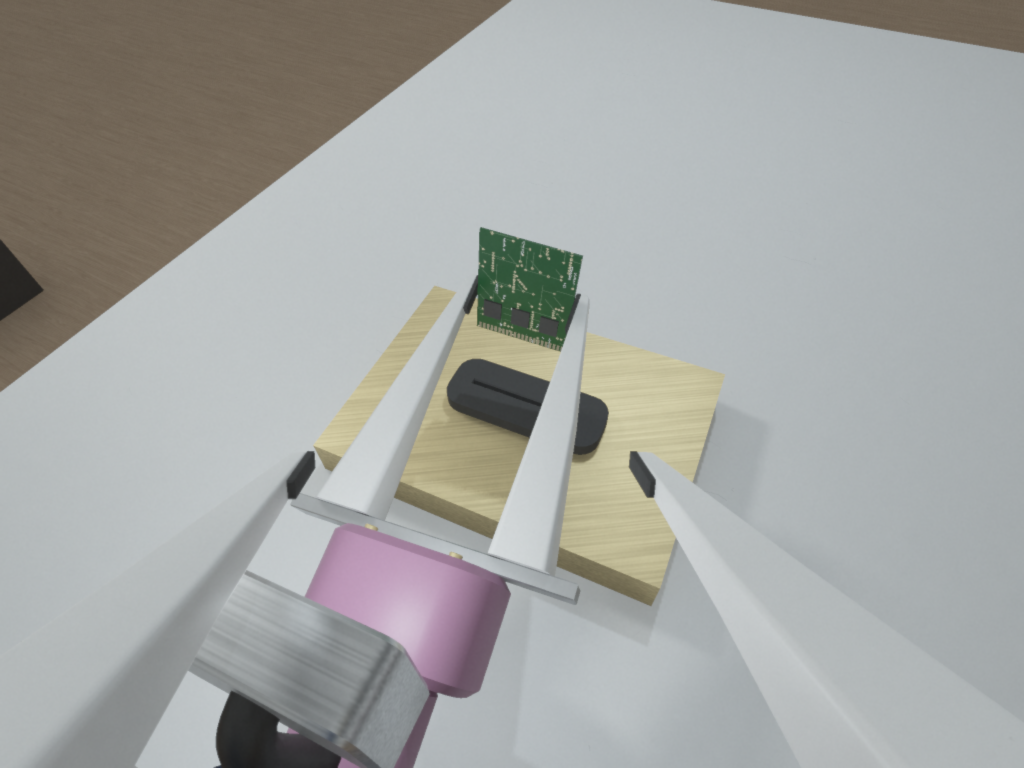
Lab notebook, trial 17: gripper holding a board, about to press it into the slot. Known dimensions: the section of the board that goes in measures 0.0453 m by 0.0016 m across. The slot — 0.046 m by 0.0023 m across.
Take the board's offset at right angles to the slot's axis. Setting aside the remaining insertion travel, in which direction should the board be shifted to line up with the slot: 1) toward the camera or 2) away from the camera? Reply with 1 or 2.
1
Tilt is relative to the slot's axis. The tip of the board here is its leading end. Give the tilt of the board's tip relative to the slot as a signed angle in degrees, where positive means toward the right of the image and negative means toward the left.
-4.9°
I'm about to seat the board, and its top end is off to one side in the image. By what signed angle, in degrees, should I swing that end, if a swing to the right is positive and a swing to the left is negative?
-4.9°
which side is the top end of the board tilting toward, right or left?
right
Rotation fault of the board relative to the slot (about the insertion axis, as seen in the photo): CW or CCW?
CCW
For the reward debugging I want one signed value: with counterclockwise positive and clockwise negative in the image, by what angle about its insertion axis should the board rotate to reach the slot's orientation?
-4.2°
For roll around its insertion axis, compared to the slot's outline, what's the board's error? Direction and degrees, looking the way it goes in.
Counterclockwise 4.2°
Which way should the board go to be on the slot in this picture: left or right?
left
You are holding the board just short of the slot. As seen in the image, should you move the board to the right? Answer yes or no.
No
